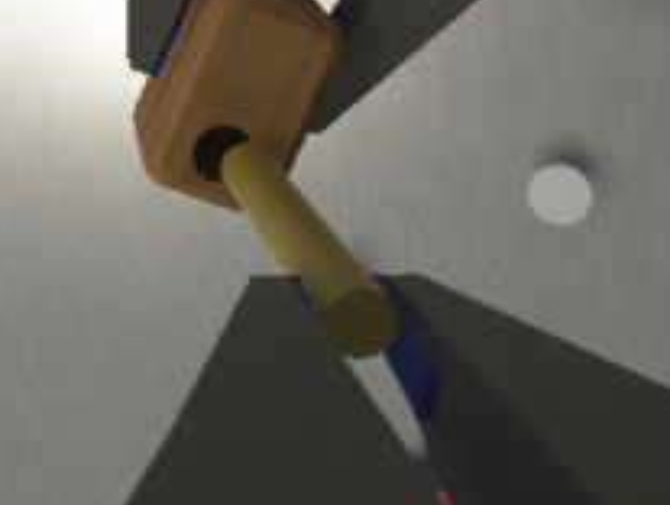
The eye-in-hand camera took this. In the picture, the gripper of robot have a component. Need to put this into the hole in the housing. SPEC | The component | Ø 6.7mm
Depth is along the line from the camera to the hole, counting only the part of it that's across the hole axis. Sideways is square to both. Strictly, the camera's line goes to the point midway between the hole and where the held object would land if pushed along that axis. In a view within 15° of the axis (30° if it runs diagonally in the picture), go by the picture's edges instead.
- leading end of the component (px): (246, 167)
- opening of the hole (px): (223, 154)
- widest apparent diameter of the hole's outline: 63 px
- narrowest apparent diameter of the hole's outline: 57 px
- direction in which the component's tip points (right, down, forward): [-0.08, -0.20, 0.98]
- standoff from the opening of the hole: 2.0 mm
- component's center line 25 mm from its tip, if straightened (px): (286, 254)
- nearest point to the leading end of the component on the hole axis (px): (225, 160)
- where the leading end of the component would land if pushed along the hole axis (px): (243, 162)
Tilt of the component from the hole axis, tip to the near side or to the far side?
far side
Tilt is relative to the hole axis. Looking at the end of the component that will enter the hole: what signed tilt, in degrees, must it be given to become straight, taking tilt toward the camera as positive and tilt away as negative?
6°
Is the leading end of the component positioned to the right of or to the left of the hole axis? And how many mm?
2.1 mm right
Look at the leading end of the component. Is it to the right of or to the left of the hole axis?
right
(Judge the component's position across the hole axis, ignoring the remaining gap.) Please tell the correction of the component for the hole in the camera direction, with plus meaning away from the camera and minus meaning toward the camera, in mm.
-2.1 mm
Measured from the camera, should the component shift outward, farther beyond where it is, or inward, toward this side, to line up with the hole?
Inward
